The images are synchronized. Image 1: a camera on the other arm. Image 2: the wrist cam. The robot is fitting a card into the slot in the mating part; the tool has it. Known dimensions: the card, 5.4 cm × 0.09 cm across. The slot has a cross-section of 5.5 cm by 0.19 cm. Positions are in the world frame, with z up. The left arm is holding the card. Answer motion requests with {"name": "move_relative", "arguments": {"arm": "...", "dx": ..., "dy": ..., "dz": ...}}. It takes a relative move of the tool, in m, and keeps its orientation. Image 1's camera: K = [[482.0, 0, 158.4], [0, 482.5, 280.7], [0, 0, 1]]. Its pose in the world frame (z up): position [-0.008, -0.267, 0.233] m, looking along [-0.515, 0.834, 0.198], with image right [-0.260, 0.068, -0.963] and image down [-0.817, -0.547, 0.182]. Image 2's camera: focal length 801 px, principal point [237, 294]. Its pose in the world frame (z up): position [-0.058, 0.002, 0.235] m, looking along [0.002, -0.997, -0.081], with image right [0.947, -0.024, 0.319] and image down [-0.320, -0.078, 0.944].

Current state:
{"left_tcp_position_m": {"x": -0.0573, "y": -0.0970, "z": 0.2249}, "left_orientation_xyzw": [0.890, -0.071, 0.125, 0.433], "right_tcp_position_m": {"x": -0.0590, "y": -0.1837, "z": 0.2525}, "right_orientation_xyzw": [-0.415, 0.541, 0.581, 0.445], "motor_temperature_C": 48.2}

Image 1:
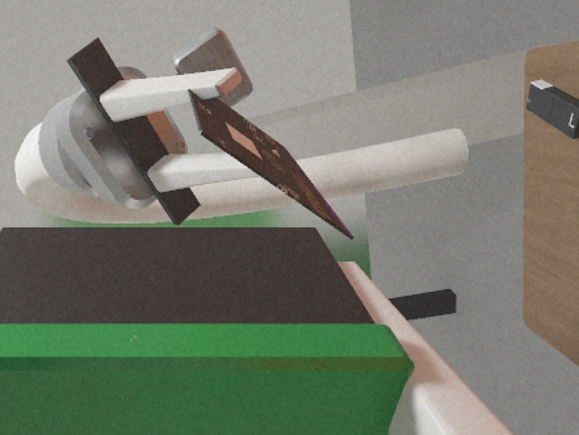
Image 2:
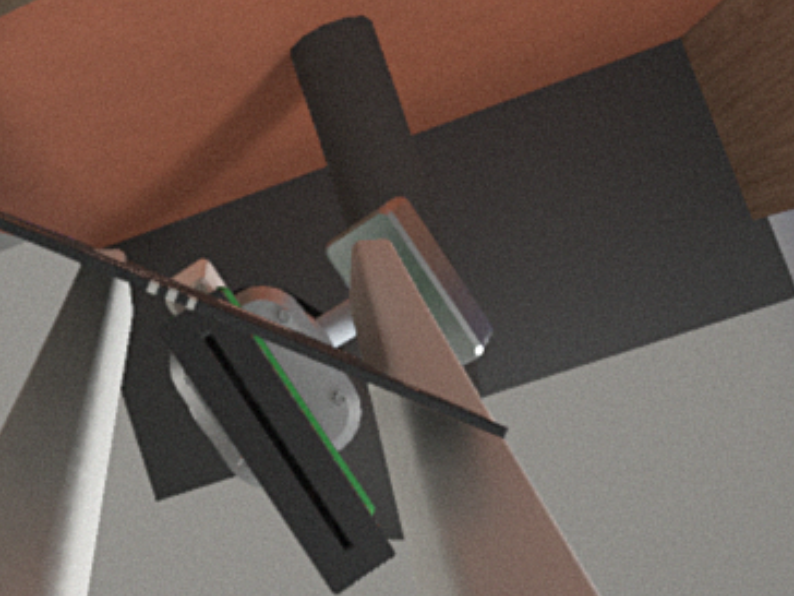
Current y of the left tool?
-0.0970 m

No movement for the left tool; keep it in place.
{"name": "move_relative", "arguments": {"arm": "left", "dx": 0.0000, "dy": 0.0000, "dz": 0.0000}}
